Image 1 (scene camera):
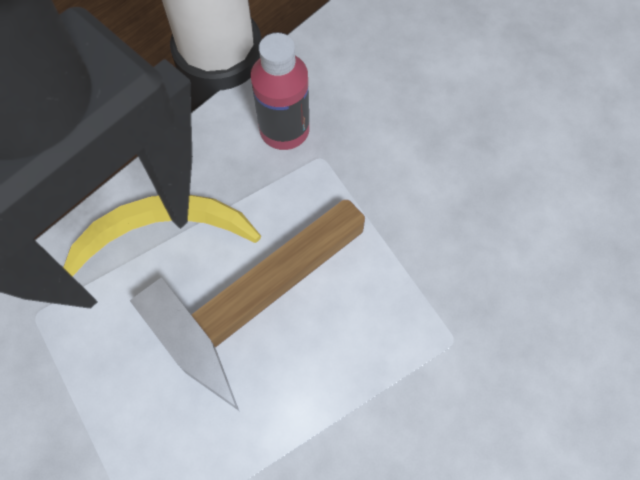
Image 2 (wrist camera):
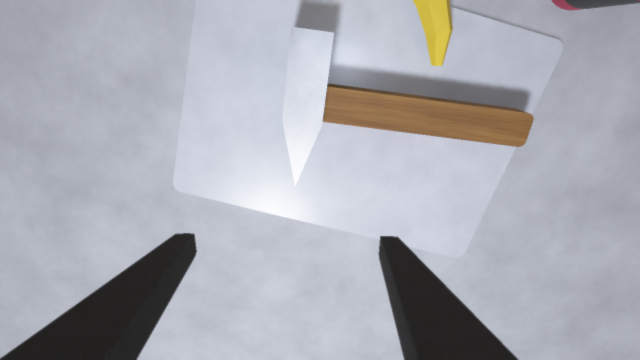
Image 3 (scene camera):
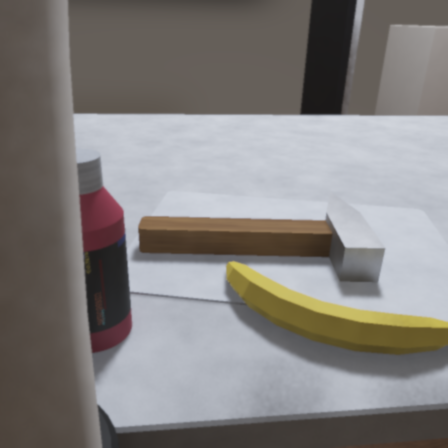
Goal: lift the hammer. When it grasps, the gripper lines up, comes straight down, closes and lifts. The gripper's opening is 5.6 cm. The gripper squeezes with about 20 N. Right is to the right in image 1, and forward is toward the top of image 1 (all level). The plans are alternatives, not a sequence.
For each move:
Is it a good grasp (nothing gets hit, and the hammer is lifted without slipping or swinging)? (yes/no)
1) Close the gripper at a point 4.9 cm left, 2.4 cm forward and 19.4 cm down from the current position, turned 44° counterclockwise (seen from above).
no
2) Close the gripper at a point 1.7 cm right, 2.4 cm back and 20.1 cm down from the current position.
no
